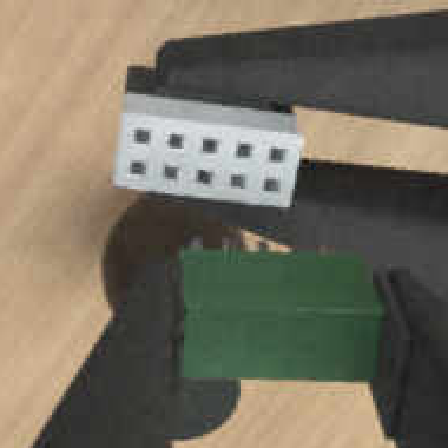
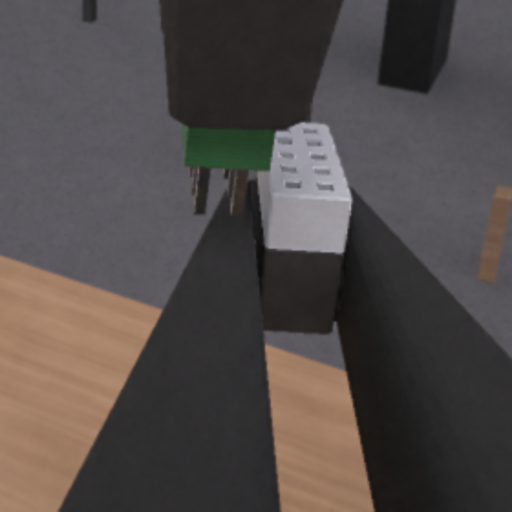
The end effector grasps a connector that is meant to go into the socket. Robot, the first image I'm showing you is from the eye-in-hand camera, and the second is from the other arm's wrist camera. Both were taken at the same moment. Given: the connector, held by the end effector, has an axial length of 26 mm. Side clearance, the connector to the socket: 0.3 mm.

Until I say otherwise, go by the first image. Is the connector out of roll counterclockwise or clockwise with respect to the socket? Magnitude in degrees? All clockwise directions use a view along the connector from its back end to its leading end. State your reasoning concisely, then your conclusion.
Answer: Across its leading end, its midline runs from (190, 257) to (329, 262)
Matched to the socket, that would run from (191, 251) to (329, 267)
So it's rolled about 5° counterclockwise
Final answer: Counterclockwise, 5°
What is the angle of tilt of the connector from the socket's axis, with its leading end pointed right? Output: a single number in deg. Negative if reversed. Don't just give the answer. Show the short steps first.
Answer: Leading end at (260, 259)
20 mm back along its center line: (276, 324)
If it were straight, that would be at (272, 328)
The difference has a component of 4.2 px right
At about 7.3 px/mm, that's 4.2 / 7.3 = 0.6 mm
Its back end leans asin(0.6 / 20) = 2° that way, so its leading end points left
Final answer: -2
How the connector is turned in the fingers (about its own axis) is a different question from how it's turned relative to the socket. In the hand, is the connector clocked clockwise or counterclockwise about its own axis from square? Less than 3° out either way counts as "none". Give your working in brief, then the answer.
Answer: Across its leading end, its midline runs from (190, 257) to (329, 262)
Square in the fingers, that would run from (190, 257) to (329, 262)
So it's rolled about 0°
Final answer: none
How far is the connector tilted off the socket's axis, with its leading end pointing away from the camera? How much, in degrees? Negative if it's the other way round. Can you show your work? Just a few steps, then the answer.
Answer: Leading end at (260, 259)
20 mm back along its center line: (276, 324)
If it were straight, that would be at (272, 328)
The difference has a component of 3.9 px towards the camera
At about 6.2 px/mm, that's 3.9 / 6.2 = 0.6 mm
Its back end leans asin(0.6 / 20) = 2° that way, so its leading end points away from the camera
Final answer: 2
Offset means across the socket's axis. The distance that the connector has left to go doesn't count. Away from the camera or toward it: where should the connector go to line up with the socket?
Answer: Toward it
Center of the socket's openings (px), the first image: (207, 162)
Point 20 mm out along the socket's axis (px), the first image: (212, 220)
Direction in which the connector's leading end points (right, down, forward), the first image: [-0.02, -0.38, 0.93]
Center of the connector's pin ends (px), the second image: (211, 176)
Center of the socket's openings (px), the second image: (302, 155)
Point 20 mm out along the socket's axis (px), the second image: (316, 37)
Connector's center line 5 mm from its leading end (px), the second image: (215, 146)
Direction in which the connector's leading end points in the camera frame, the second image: [-0.11, 0.93, 0.36]
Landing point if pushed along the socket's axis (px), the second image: (211, 180)
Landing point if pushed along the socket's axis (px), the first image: (260, 257)
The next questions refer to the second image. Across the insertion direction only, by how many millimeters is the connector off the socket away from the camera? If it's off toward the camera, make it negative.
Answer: -12.1 mm
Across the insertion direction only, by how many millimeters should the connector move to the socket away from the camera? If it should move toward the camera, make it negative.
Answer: +12.1 mm
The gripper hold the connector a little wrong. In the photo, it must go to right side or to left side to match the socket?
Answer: Right side
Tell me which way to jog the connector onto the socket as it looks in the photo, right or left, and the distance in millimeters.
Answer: Right, 13.7 millimeters
